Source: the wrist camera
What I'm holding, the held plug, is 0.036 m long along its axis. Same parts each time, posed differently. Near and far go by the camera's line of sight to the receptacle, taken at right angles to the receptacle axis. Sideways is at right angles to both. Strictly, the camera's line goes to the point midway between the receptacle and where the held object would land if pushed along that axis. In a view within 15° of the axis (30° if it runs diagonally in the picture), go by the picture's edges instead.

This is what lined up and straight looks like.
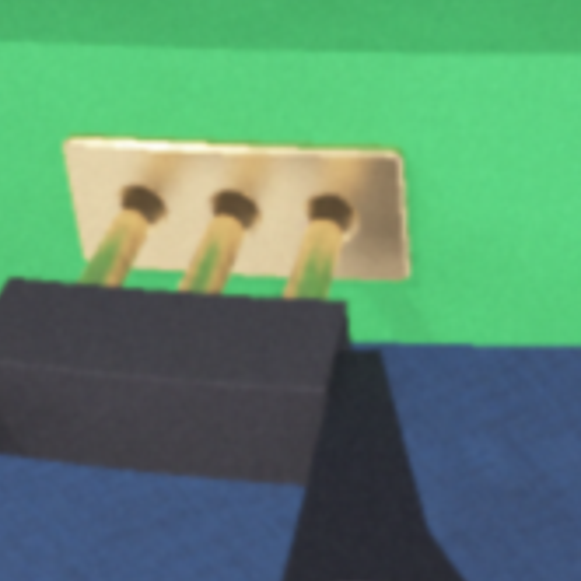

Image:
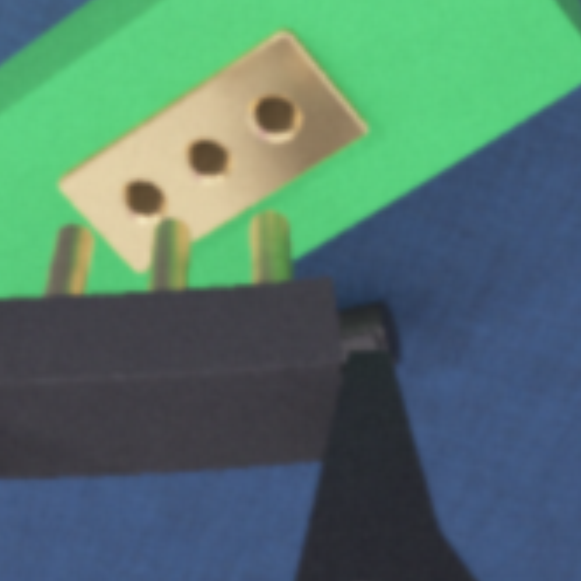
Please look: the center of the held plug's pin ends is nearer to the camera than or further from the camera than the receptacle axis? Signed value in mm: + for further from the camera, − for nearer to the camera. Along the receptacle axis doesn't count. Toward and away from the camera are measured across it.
-2.5
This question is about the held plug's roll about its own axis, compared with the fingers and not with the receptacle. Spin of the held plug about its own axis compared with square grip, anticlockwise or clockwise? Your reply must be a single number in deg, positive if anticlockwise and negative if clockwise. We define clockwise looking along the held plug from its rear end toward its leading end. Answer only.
0
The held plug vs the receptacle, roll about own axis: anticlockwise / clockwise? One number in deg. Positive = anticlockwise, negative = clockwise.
-34
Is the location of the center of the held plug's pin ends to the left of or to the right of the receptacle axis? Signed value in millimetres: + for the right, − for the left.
-1.4
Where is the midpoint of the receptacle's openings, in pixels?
(206, 161)
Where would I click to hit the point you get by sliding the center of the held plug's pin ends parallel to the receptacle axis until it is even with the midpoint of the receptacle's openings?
(202, 143)

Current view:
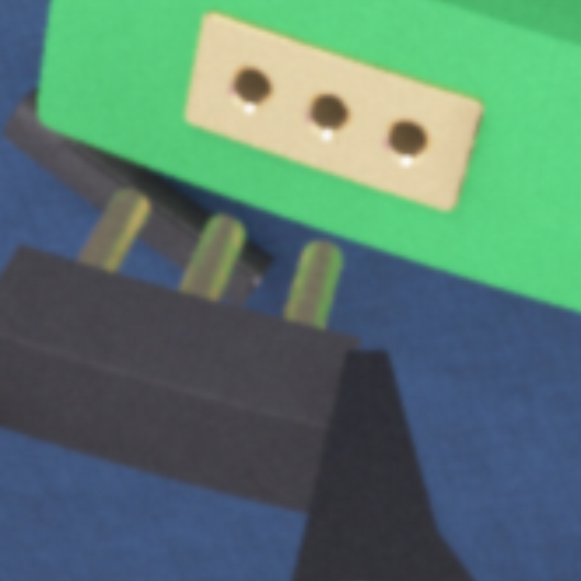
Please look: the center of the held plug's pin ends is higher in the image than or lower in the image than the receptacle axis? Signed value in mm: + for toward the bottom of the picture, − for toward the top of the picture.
-0.5
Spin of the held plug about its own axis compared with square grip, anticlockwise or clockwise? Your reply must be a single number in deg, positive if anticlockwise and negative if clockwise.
-14
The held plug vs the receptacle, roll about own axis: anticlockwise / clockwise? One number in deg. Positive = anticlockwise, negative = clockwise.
1
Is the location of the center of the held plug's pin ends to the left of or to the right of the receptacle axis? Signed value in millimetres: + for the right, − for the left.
-2.4
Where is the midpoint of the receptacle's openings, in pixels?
(327, 115)
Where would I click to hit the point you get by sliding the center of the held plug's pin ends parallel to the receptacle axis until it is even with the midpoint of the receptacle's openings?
(311, 110)
